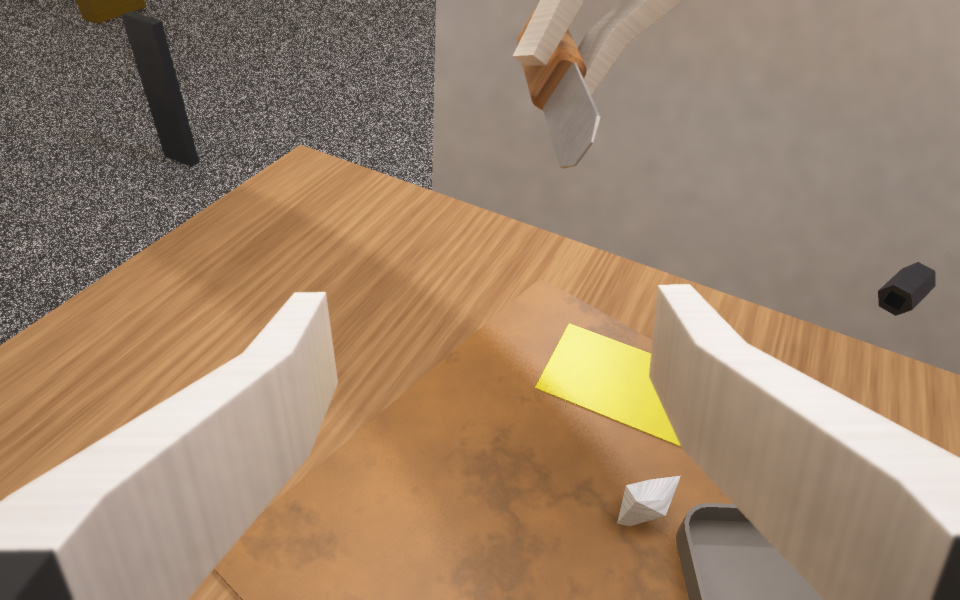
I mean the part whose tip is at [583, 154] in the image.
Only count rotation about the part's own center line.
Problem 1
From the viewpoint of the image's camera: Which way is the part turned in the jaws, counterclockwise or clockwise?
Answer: counterclockwise
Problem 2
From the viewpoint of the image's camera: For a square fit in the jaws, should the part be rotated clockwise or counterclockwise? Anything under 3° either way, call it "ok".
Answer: clockwise
